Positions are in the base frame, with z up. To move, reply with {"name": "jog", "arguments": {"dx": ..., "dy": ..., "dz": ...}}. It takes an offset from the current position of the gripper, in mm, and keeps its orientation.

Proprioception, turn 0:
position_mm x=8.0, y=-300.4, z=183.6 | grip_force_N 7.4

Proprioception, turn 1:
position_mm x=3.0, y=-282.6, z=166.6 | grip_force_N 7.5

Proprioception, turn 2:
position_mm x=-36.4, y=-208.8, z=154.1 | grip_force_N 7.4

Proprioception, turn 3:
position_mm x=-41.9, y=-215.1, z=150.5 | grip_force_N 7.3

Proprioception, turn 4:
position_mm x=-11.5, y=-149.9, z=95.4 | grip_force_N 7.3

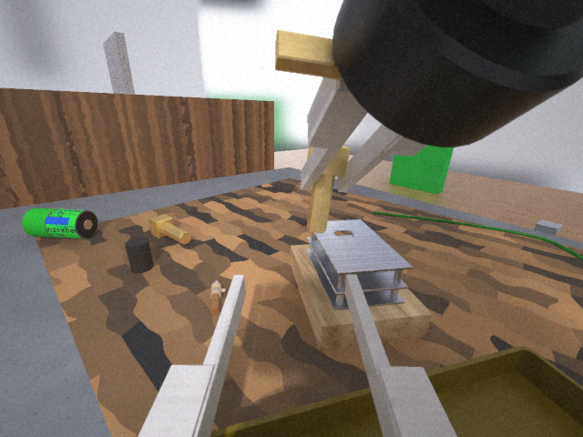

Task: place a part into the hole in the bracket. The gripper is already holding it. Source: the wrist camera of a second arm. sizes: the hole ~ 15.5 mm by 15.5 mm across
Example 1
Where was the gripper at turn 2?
x=-36.4, y=-208.8, z=154.1

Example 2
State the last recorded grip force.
7.3 N

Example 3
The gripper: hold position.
{"name": "jog", "arguments": {"dx": 0.0, "dy": 0.0, "dz": 0.0}}
